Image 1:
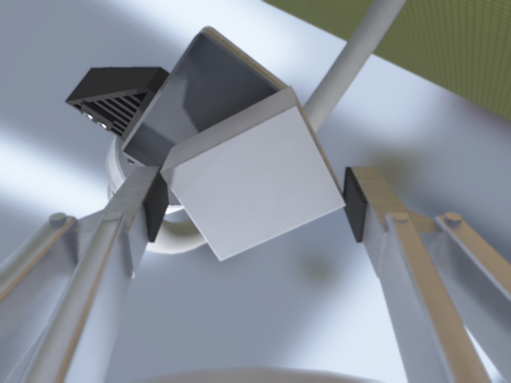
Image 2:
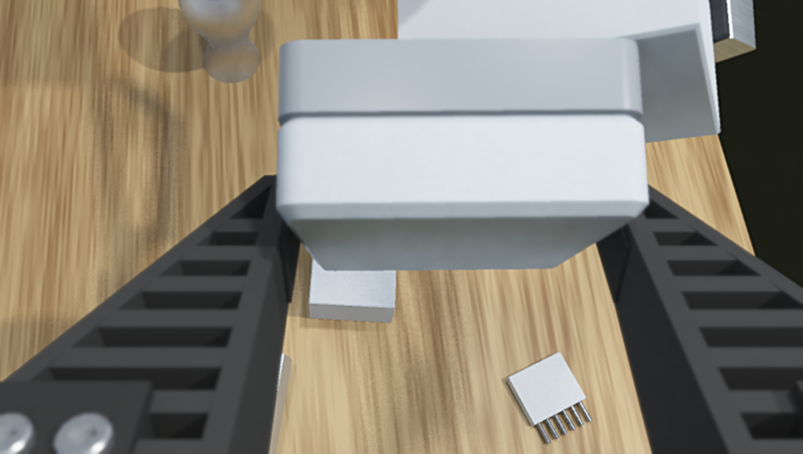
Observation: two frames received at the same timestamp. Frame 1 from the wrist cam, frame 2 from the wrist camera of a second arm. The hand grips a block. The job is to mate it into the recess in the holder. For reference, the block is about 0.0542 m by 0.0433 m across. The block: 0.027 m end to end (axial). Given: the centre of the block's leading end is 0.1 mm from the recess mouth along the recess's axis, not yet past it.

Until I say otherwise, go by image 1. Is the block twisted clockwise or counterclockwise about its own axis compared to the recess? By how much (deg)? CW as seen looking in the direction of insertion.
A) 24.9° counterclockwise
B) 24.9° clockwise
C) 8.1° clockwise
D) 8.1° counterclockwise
B

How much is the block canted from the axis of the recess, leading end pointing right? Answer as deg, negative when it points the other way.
0.0

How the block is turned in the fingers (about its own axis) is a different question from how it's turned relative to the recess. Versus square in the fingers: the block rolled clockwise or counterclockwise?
Counterclockwise

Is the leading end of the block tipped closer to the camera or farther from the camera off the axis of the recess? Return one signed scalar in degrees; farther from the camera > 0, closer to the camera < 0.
0.0

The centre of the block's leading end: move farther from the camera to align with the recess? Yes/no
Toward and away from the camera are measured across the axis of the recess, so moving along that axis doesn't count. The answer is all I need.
No

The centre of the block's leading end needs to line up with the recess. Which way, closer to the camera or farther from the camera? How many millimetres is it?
10.6 mm closer
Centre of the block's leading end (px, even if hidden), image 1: (255, 161)
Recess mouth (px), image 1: (209, 130)
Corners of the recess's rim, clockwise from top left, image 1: (201, 33), (299, 108), (216, 211), (122, 151)
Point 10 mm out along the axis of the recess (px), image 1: (206, 138)
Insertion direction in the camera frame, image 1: [0.00, -0.45, 0.89]
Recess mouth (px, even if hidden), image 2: (445, 111)
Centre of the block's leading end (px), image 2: (578, 110)
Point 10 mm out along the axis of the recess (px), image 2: (444, 56)
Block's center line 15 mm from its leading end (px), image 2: (573, 28)
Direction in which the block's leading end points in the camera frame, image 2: [0.01, 0.98, -0.18]
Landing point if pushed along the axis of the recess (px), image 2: (578, 111)
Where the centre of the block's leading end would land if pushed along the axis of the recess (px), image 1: (255, 161)
